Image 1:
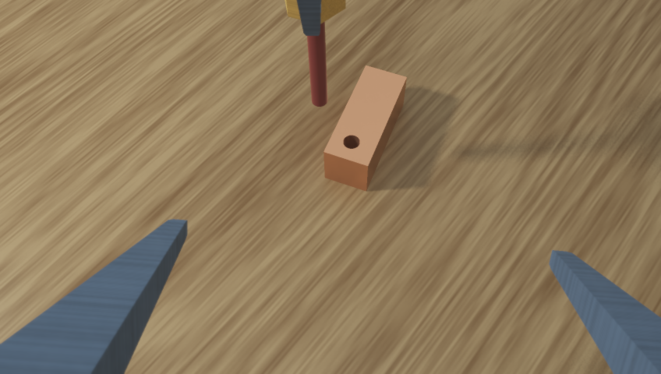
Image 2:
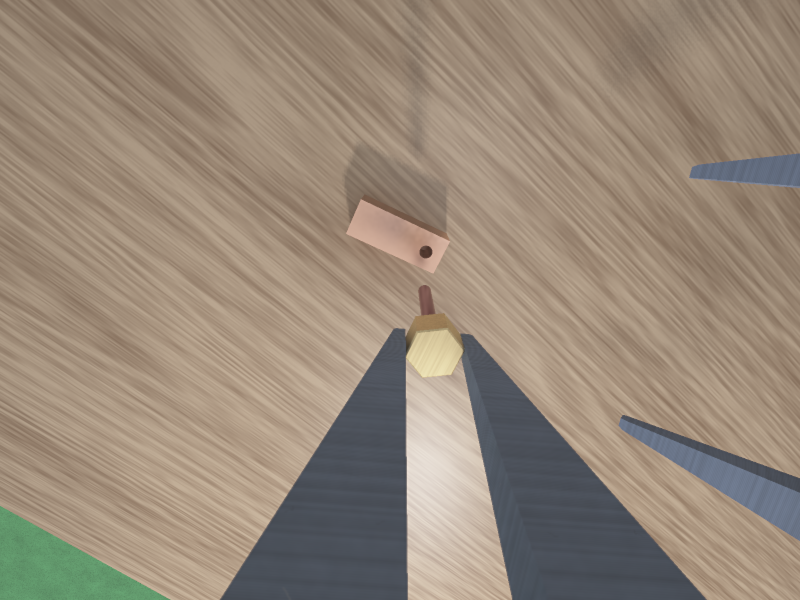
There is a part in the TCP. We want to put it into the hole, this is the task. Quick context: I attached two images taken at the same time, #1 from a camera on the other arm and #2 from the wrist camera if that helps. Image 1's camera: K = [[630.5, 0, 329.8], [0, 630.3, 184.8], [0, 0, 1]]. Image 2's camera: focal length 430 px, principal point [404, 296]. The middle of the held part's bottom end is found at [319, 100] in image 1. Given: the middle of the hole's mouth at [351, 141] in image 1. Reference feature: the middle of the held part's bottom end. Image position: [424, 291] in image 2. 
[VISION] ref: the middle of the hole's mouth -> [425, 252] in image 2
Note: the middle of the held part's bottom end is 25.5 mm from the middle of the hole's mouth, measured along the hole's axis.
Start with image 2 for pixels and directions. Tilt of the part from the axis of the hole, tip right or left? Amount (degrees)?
0.9 deg left
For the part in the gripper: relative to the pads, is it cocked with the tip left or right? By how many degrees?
0.9 deg left
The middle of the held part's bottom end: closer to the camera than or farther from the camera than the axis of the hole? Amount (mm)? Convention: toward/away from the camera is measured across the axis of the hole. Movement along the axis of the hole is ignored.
11.5 mm farther
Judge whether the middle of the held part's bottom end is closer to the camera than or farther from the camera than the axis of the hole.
Farther
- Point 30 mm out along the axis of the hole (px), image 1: [352, 93]
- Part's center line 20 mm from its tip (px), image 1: [317, 63]
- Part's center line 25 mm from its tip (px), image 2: [427, 312]
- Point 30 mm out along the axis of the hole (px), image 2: [428, 269]
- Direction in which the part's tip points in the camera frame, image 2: [-0.01, -0.35, 0.94]
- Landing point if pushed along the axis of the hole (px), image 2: [422, 274]
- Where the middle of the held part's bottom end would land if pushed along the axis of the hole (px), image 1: [321, 140]
